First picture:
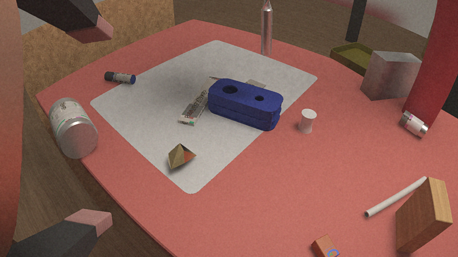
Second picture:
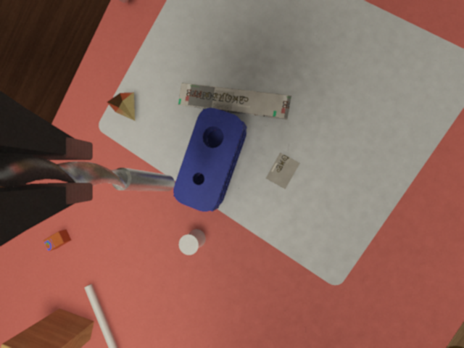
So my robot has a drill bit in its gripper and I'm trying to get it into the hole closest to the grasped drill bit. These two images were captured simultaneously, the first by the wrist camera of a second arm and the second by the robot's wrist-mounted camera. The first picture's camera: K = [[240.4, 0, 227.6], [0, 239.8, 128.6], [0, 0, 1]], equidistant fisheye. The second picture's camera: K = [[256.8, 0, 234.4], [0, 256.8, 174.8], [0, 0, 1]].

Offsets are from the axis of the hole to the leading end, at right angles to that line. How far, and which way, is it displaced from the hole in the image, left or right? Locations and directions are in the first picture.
2.5 mm right

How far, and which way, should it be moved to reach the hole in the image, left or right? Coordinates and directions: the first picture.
2.5 mm left

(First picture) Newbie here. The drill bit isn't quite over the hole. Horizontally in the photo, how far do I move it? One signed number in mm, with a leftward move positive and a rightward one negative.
+2.5 mm

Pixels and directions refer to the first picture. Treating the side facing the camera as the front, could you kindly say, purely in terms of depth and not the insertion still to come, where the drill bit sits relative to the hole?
In front of it

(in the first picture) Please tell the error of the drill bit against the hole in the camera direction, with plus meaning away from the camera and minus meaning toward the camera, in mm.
-3.0 mm

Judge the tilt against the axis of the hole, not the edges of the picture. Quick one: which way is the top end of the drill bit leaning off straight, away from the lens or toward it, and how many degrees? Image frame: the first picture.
Toward the lens, 2°

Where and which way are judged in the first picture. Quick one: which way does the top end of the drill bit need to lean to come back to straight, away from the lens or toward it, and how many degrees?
Away from the lens, 2°

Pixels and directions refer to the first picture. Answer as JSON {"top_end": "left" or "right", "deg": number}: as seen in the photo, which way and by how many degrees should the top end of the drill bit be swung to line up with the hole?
{"top_end": "right", "deg": 4}

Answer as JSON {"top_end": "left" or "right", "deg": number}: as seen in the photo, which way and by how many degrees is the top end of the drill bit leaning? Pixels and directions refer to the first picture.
{"top_end": "left", "deg": 4}
